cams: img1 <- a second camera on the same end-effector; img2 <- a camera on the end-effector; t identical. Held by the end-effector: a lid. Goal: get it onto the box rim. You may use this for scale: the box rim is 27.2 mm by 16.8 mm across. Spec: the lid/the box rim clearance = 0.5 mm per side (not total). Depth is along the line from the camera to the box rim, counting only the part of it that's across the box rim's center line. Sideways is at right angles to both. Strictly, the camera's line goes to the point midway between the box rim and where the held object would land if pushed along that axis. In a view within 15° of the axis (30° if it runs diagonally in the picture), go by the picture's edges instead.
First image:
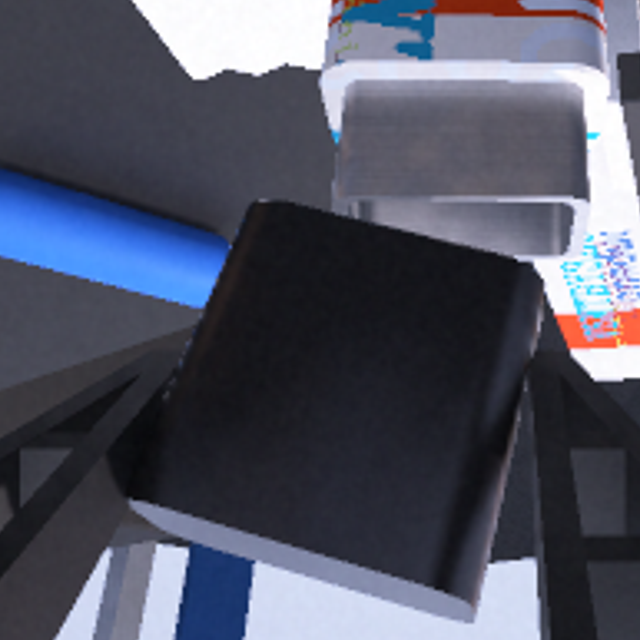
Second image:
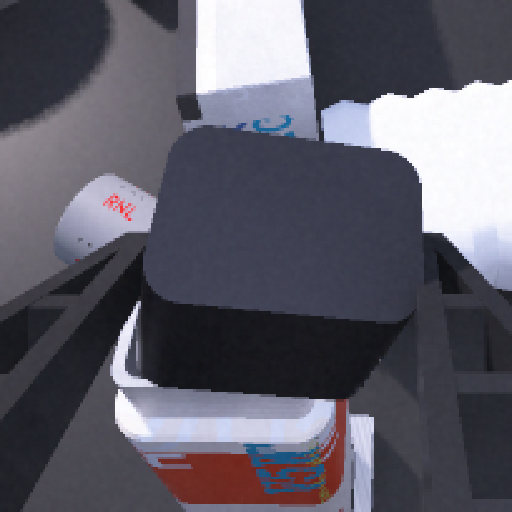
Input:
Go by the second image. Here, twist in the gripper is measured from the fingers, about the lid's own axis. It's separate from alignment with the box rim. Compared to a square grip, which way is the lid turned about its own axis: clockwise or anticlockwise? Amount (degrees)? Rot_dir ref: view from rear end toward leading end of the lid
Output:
0 degrees
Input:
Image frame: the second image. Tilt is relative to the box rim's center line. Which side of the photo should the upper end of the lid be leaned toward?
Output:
The left.
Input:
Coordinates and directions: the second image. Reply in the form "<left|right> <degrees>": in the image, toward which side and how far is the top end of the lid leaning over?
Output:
right 13
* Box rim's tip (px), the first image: (462, 230)
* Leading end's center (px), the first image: (399, 266)
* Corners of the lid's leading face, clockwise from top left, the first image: (241, 188), (547, 264), (540, 335), (276, 268)
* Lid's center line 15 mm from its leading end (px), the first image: (351, 413)
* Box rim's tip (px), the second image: (218, 321)
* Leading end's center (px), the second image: (261, 309)
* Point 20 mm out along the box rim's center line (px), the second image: (195, 260)
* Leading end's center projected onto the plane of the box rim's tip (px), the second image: (264, 319)
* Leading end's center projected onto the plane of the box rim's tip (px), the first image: (401, 231)
